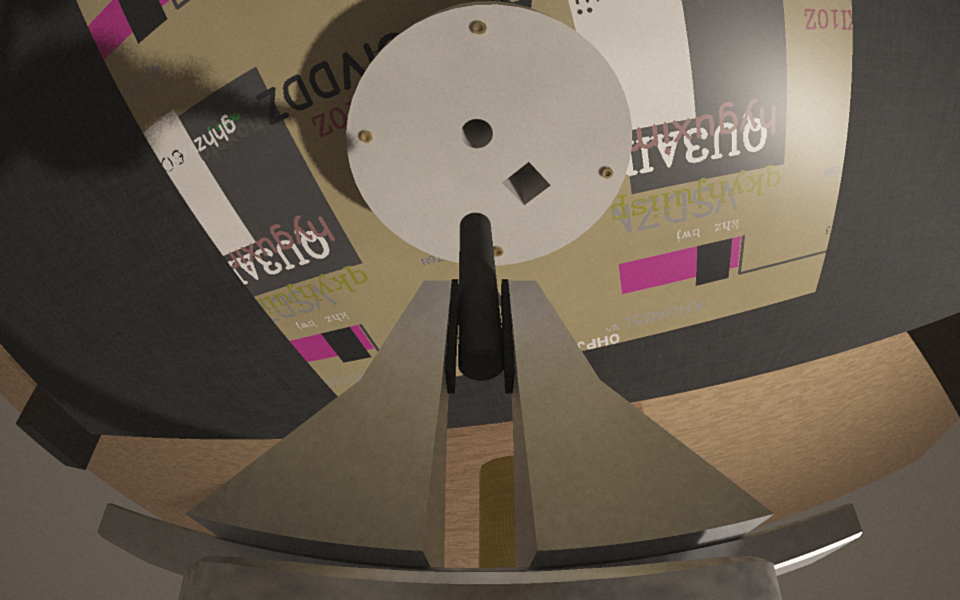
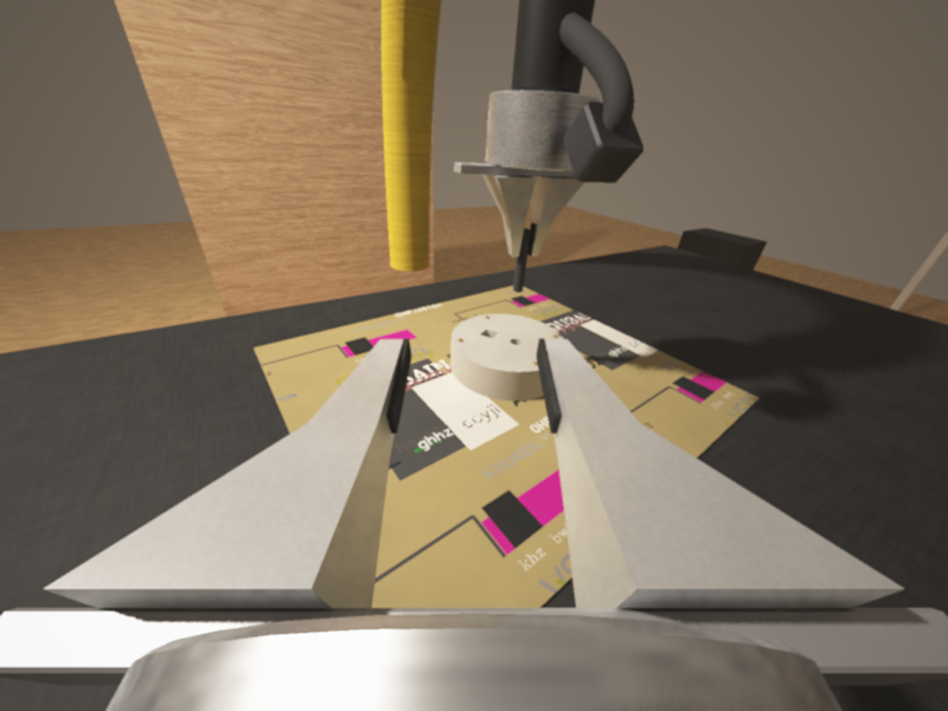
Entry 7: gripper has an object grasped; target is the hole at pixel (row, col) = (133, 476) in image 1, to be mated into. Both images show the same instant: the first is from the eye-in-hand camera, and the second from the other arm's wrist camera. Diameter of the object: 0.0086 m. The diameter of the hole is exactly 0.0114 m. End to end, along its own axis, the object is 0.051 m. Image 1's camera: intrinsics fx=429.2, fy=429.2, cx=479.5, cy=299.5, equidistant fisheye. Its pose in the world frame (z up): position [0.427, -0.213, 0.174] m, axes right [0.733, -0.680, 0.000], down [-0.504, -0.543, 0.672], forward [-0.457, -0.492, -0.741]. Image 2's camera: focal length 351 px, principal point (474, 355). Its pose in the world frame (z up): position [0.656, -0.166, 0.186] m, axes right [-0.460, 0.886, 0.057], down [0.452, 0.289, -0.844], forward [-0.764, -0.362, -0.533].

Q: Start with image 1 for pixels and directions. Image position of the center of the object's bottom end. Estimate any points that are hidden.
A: (475, 225)

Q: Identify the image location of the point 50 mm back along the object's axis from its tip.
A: (481, 362)

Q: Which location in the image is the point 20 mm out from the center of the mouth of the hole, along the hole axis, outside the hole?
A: (476, 155)

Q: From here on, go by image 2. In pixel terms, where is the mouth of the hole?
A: (516, 341)

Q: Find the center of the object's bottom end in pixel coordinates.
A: (517, 290)

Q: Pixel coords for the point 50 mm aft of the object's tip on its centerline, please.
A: (525, 231)

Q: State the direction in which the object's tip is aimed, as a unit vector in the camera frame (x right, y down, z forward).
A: [-0.04, 0.81, 0.58]

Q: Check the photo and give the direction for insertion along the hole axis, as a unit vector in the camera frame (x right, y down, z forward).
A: [-0.06, 0.84, 0.53]

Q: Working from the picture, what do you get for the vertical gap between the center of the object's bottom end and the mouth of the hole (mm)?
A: 44.9 mm

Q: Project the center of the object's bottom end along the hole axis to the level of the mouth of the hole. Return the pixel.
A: (511, 336)

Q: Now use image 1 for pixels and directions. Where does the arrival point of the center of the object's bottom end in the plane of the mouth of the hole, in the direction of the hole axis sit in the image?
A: (476, 159)

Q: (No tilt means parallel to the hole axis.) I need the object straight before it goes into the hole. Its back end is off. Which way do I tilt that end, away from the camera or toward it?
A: Away from the camera.

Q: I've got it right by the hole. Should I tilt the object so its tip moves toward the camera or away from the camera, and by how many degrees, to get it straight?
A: Tip toward the camera, 3°

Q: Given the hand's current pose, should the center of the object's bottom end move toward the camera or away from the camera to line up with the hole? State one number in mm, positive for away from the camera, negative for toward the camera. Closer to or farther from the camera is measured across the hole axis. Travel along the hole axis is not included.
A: -10.2

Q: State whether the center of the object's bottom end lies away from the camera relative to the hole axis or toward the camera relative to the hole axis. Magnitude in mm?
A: away, 10.2 mm

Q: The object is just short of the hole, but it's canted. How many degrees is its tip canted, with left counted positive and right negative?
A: +2°

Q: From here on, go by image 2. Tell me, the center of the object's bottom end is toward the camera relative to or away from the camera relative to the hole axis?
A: away
